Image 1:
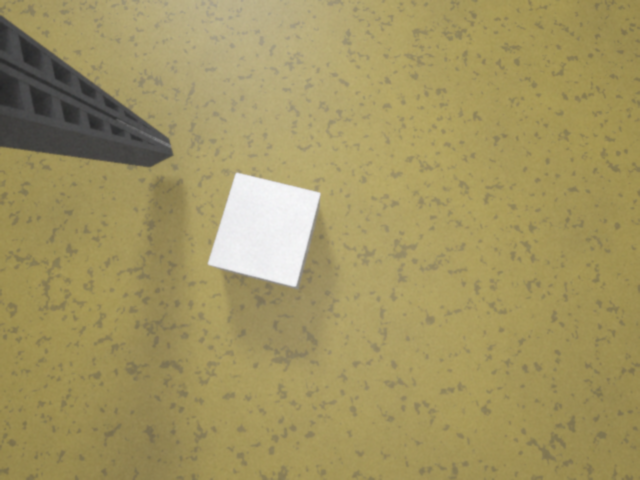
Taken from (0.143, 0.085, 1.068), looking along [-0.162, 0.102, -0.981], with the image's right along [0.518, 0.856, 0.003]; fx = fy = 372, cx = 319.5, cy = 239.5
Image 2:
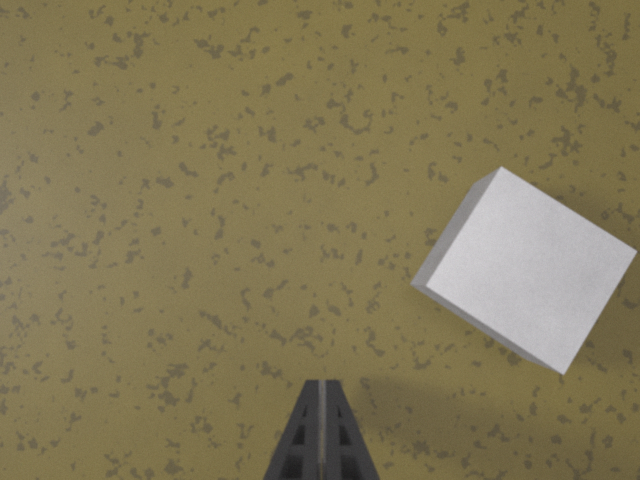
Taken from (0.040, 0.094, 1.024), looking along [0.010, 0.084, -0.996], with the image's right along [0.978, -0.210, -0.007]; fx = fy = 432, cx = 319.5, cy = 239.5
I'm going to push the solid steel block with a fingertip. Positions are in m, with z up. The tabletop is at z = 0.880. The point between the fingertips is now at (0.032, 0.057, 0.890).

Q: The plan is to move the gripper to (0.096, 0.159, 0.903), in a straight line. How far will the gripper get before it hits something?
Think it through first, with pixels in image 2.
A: Path of the gripper's tip: (322, 402) to (460, 17)
Height above the table: 0.010 m to 0.023 m
Nothing is in the way.
Answer: All the way

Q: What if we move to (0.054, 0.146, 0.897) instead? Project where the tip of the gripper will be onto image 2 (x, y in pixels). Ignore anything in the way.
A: (330, 99)

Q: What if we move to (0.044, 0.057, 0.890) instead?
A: (360, 393)

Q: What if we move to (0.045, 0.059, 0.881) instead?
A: (360, 379)
